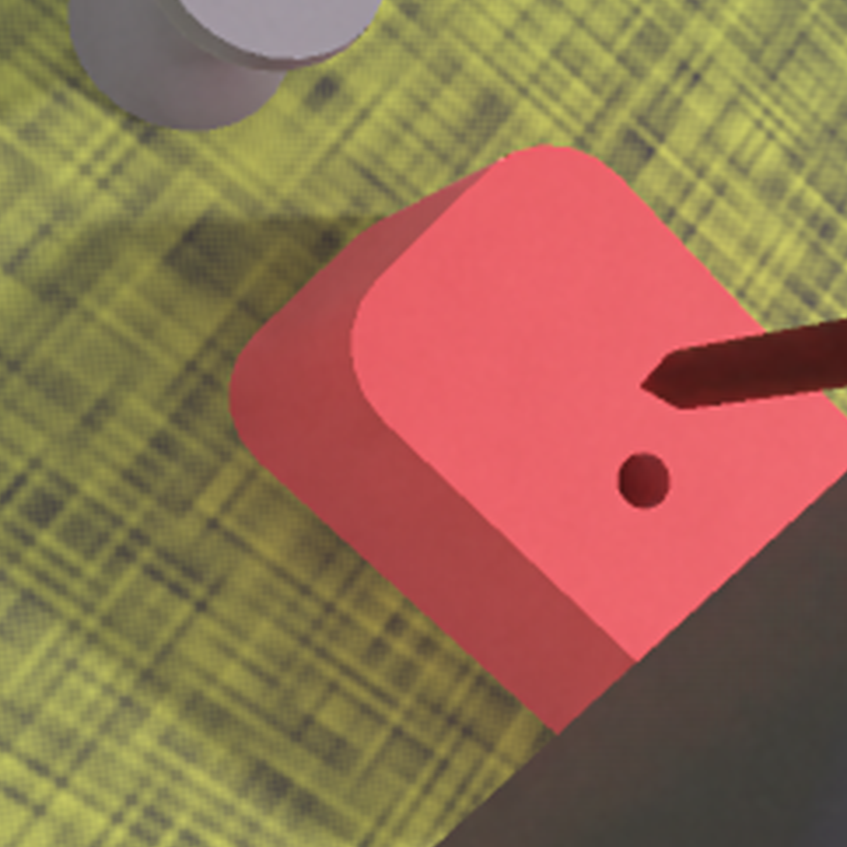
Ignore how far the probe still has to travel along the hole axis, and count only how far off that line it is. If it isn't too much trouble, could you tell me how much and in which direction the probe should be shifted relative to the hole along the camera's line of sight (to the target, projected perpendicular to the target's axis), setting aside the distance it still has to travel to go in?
10 mm away from the camera
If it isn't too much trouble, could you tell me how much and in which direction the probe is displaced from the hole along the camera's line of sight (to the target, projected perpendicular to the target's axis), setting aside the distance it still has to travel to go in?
10 mm toward the camera
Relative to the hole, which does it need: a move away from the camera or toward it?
away
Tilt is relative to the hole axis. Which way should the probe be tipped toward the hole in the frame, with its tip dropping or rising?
dropping
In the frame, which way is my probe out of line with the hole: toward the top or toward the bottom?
top
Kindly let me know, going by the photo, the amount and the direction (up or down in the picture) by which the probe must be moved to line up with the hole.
Down, 8 mm
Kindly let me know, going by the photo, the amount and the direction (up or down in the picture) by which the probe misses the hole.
Up, 8 mm
